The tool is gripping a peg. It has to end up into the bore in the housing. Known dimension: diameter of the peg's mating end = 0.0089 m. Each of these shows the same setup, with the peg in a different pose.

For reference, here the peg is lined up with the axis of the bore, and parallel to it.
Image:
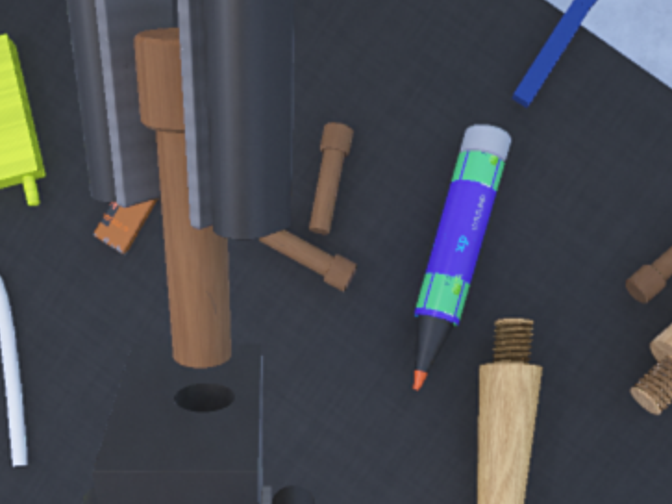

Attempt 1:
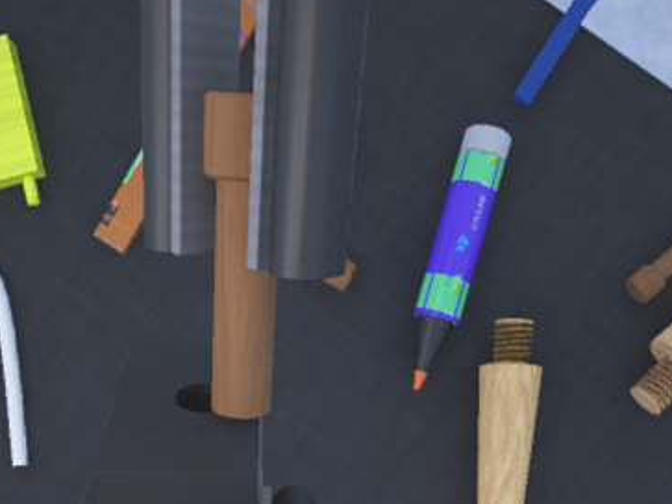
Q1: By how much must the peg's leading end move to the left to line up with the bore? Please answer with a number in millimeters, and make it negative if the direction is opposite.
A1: 5.6

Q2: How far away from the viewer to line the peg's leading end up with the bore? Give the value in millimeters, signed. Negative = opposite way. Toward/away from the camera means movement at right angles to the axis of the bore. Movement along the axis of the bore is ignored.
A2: 5.8

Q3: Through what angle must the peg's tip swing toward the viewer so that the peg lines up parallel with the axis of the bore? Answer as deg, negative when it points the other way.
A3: -10
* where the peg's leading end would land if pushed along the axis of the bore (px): (241, 414)

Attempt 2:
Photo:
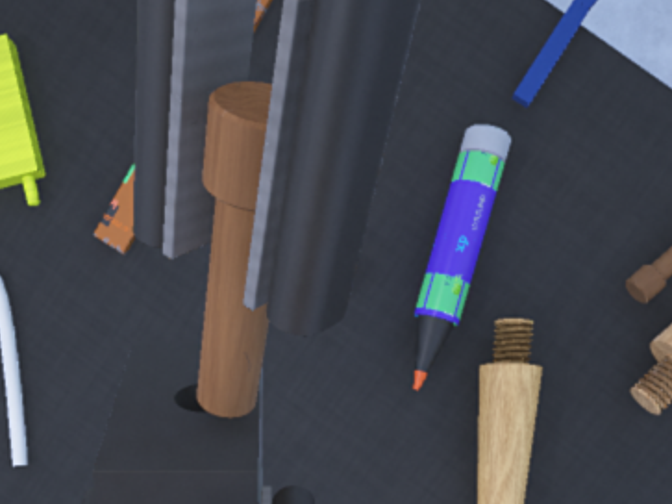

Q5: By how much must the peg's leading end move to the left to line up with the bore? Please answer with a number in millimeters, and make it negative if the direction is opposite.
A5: 3.4

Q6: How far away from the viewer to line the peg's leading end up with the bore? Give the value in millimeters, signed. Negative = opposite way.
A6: 6.7

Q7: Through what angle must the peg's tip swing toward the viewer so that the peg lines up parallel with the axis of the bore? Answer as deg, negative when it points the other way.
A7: 11
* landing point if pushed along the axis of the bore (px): (227, 417)
